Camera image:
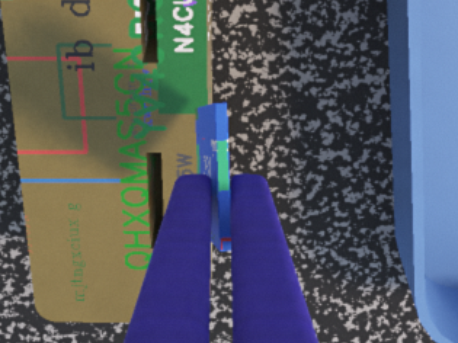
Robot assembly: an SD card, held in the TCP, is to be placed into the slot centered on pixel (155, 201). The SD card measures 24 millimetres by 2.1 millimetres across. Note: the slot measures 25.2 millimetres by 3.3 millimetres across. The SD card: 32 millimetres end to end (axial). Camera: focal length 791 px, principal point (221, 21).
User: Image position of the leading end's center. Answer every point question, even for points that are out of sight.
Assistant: (202, 167)
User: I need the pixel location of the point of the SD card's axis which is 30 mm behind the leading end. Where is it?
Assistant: (221, 175)
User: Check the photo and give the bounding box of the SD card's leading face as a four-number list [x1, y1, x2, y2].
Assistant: [195, 108, 209, 227]
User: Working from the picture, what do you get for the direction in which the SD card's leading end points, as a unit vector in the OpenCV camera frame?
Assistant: [-0.13, 0.14, 0.98]
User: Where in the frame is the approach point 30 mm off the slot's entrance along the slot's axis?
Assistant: (140, 295)
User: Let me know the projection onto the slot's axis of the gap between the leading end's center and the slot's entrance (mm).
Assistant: 8 mm
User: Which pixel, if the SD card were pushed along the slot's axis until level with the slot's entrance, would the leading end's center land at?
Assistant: (203, 146)
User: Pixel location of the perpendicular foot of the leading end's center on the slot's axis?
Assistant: (152, 225)
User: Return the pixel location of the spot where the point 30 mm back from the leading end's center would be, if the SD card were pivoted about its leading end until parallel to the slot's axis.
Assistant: (195, 263)
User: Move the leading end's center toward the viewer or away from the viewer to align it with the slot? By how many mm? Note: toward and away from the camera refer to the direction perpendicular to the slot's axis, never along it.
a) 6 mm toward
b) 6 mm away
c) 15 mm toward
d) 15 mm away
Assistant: d
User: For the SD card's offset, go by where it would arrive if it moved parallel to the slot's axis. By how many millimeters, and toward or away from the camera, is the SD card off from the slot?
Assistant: 15 mm toward the camera.
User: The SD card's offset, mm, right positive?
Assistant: 9 mm
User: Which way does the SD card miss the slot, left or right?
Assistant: right
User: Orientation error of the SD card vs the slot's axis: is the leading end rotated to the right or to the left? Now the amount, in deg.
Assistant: left, 5.0°
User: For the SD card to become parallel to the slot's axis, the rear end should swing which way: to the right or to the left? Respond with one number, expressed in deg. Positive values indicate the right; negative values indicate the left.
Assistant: -5.0
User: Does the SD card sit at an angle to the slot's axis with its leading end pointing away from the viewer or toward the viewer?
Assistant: away
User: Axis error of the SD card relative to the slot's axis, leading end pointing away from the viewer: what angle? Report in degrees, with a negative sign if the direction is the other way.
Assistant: 30.2
